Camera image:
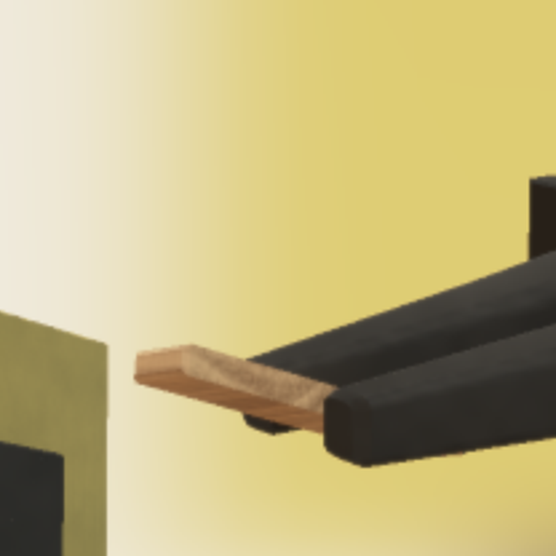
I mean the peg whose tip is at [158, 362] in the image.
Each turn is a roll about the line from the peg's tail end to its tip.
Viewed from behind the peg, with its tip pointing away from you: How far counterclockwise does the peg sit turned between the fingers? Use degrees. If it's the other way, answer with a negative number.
-17

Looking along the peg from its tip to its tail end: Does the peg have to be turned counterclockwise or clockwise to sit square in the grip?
clockwise
